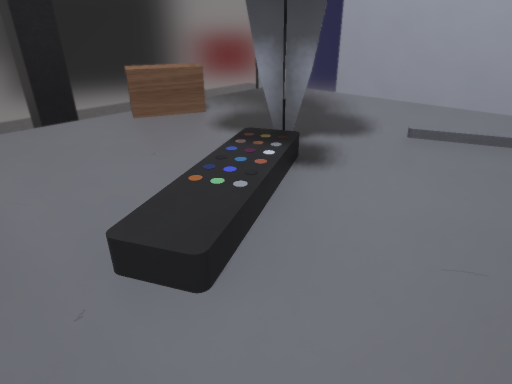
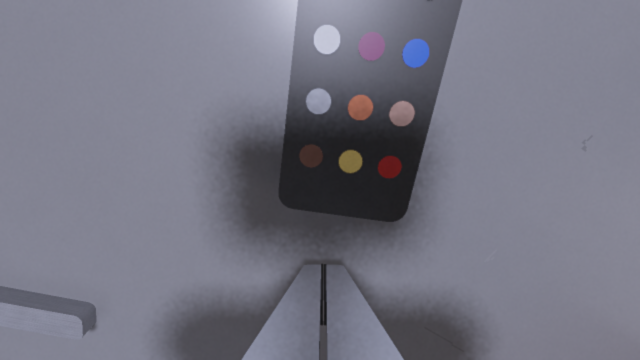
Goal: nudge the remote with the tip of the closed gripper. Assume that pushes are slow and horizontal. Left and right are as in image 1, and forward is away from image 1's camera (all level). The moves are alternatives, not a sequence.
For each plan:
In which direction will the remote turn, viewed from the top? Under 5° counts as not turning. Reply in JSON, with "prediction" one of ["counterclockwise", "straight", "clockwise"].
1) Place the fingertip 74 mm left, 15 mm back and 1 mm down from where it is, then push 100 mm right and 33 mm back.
{"prediction": "clockwise"}
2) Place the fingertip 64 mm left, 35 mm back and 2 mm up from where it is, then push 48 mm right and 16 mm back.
{"prediction": "clockwise"}
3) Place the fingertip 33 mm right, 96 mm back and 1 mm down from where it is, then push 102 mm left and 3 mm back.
{"prediction": "counterclockwise"}
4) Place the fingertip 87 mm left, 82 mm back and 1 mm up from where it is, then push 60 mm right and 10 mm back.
{"prediction": "clockwise"}
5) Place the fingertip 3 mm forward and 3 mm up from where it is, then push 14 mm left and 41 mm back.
{"prediction": "straight"}
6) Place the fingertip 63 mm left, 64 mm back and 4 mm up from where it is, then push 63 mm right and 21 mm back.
{"prediction": "clockwise"}
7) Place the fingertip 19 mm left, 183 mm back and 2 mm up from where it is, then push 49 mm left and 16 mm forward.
{"prediction": "clockwise"}
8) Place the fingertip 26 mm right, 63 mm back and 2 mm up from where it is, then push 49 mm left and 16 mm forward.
{"prediction": "counterclockwise"}
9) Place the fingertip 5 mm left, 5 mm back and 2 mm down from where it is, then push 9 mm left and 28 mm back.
{"prediction": "straight"}
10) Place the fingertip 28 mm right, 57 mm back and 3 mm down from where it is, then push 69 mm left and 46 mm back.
{"prediction": "counterclockwise"}
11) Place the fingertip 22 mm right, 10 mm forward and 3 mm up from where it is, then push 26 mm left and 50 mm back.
{"prediction": "straight"}
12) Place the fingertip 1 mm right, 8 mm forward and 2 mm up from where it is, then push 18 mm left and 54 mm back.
{"prediction": "straight"}
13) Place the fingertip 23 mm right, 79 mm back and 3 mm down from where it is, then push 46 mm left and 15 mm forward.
{"prediction": "counterclockwise"}
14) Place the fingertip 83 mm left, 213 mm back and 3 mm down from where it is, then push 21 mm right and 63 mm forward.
{"prediction": "straight"}
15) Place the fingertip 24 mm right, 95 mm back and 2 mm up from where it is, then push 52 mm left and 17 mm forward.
{"prediction": "counterclockwise"}
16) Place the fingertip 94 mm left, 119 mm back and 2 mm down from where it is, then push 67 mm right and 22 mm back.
{"prediction": "counterclockwise"}
